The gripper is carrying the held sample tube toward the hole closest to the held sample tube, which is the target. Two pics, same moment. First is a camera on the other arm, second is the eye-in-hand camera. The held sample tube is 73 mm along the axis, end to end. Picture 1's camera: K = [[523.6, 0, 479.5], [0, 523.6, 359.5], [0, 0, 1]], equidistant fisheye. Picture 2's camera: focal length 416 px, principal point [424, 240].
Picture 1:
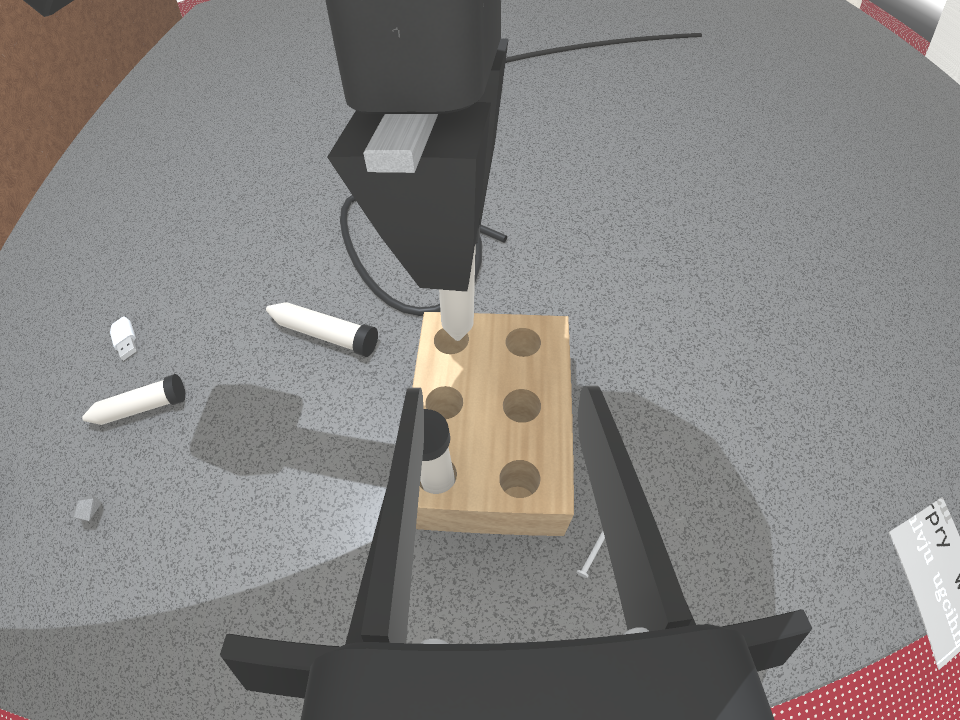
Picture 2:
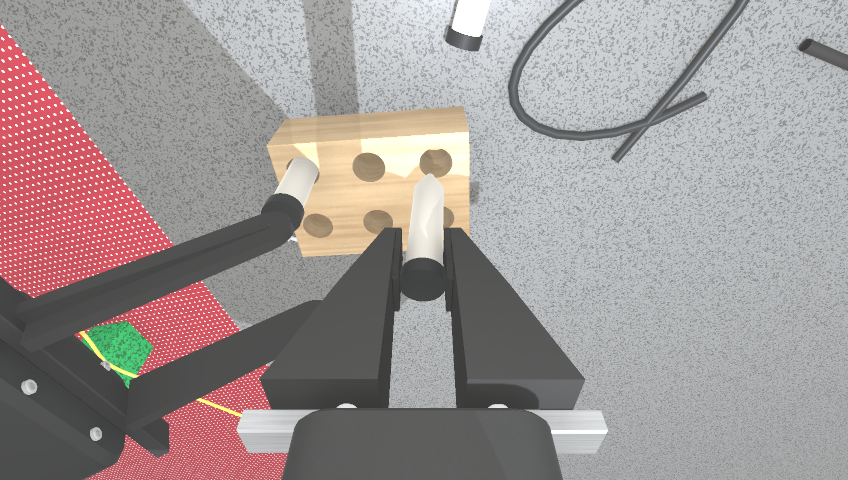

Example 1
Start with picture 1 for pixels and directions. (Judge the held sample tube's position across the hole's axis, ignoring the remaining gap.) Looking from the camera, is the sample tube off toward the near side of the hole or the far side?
Near side
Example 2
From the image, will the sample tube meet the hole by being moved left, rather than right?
Yes
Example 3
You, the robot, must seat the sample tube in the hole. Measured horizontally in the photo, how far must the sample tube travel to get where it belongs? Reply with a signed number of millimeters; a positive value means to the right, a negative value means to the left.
-3 mm
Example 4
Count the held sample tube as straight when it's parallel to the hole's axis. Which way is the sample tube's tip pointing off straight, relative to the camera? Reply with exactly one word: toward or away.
away
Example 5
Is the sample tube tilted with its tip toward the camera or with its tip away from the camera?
It's tilted 4° with its tip away from the camera.
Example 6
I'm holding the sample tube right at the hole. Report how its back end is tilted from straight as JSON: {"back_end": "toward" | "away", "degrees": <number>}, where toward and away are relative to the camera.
{"back_end": "toward", "degrees": 4}
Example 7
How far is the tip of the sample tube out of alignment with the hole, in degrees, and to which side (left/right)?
3 degrees, left
